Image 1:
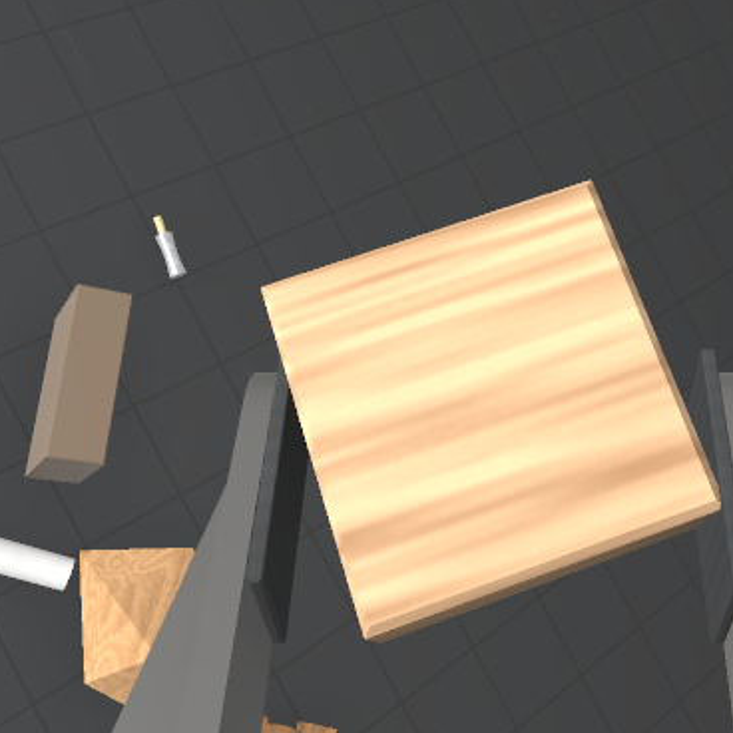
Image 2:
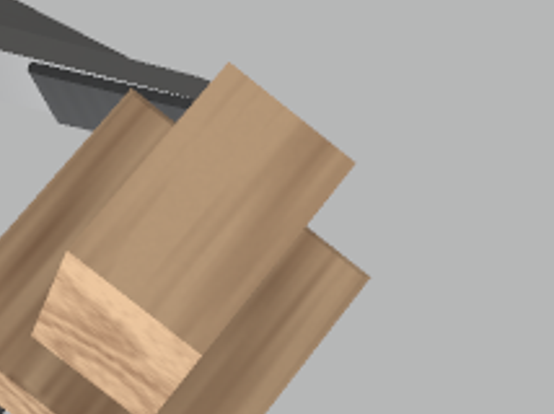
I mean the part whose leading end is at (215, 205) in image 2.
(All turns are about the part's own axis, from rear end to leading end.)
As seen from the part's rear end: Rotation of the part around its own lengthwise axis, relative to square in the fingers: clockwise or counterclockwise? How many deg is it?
19° counterclockwise
